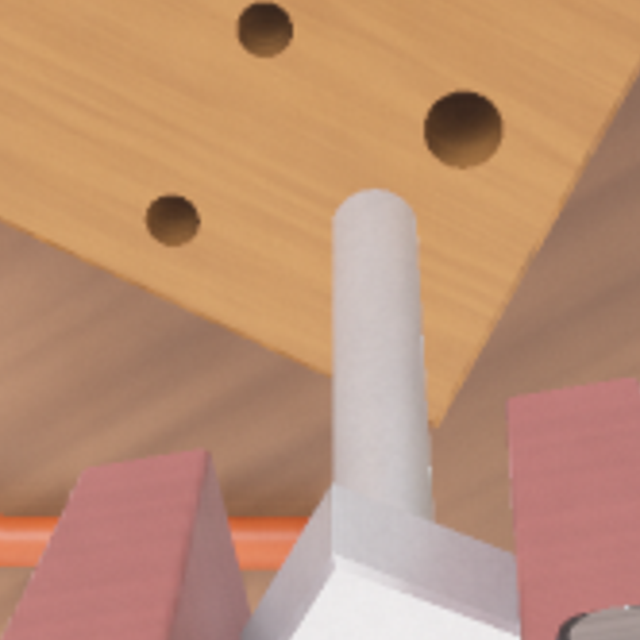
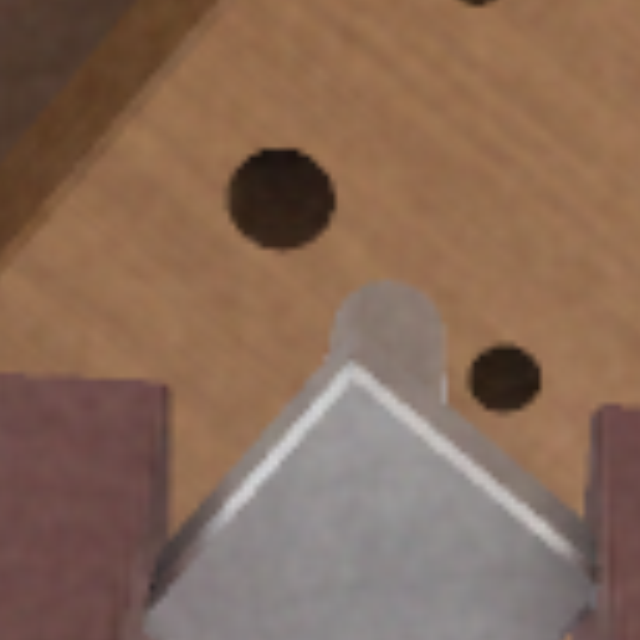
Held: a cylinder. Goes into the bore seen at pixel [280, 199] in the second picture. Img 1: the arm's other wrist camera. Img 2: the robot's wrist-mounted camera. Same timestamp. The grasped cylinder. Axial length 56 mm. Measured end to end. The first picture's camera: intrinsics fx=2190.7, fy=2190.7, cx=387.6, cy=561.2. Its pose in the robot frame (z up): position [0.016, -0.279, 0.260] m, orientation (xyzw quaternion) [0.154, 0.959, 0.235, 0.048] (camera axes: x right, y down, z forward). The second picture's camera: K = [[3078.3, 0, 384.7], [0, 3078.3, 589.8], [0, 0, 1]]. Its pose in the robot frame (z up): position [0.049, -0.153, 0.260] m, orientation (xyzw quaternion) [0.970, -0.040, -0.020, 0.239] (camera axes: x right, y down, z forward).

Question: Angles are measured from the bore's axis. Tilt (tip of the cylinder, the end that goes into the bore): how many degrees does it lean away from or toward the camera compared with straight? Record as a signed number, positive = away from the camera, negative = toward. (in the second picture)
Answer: 11°
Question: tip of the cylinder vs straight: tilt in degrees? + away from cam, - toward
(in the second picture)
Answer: +11°
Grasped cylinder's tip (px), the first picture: [374, 226]
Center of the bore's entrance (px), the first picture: [463, 130]
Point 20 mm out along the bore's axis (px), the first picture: [465, 201]
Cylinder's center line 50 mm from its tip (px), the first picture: [386, 626]
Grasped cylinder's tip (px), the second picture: [387, 337]
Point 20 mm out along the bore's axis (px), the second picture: [263, 316]
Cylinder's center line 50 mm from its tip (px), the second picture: [373, 567]
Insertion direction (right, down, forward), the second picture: [0.02, -0.46, 0.89]
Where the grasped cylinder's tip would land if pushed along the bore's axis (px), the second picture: [394, 205]
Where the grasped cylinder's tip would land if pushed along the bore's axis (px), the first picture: [380, 145]
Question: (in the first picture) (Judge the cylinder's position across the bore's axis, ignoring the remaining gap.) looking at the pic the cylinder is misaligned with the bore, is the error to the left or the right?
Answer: to the left
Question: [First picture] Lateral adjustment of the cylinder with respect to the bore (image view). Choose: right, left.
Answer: Right
